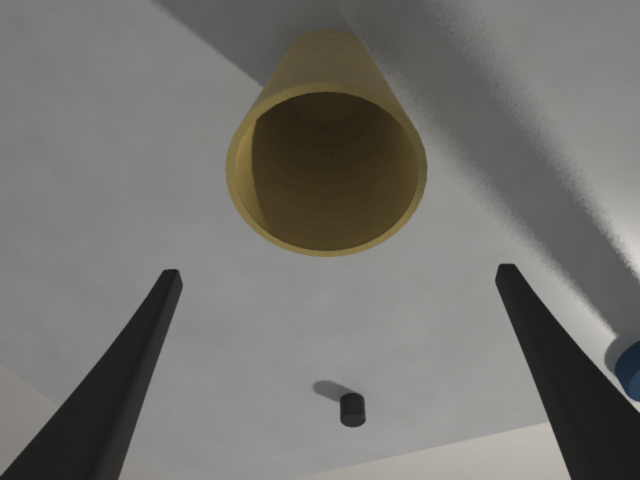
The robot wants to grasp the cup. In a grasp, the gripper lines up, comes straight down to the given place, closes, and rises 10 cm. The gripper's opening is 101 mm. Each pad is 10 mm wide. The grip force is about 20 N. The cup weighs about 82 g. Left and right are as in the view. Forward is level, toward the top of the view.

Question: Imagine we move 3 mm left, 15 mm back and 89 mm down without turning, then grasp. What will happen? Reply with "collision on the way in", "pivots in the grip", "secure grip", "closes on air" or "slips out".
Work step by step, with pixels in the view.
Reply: Open fingertips: [224, 176] and [432, 171]
Their height above the table: 76 mm
Way in: clear.
The fingers overlap it by 37 mm from their tips.
Width at the pads: 72 mm
Once gripped, the pads press on it about 20° from head-on.
Weight: about 82 g
Center of mass: [326, 118], 19 mm horizontally from the middle of where it's gripped
The pads can hold that.
Answer: secure grip
